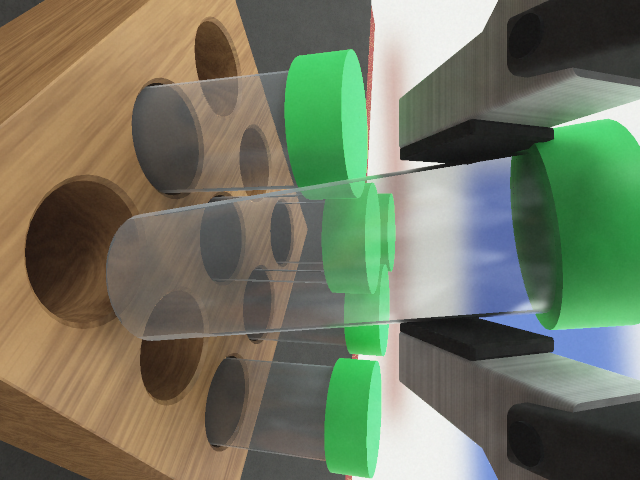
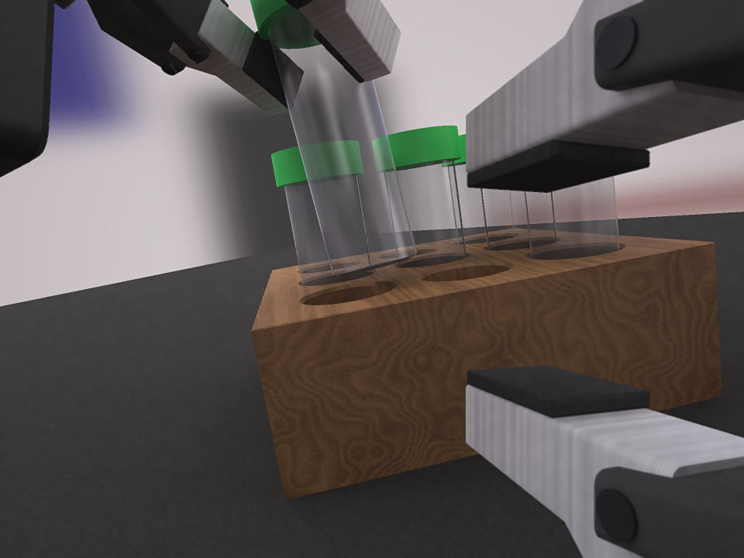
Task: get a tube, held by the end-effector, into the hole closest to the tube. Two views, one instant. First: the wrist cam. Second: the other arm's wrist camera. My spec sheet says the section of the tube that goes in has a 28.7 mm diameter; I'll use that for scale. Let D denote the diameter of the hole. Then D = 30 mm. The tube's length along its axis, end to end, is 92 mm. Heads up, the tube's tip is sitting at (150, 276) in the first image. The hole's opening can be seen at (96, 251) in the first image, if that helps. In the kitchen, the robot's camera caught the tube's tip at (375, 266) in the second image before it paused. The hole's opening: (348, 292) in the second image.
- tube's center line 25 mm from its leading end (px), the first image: (250, 264)
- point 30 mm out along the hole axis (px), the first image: (223, 252)
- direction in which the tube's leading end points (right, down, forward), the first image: [-0.96, 0.12, 0.27]
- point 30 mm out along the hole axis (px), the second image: (332, 200)
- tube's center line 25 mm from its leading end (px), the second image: (356, 192)
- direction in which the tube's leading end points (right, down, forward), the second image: [0.25, 0.96, 0.08]
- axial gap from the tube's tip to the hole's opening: 7 mm
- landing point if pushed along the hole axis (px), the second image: (378, 285)
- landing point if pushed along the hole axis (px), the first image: (125, 275)
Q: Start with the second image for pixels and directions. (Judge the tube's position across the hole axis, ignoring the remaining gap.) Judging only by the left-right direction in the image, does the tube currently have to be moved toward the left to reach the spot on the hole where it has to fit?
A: Yes
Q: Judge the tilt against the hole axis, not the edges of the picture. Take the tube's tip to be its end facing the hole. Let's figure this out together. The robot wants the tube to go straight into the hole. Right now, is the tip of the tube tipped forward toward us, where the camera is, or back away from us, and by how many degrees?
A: Forward toward us, 5 degrees.
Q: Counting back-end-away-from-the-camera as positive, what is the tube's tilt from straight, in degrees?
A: 5 degrees
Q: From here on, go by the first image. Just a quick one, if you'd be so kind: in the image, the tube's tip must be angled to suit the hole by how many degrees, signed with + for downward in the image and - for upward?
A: -7°
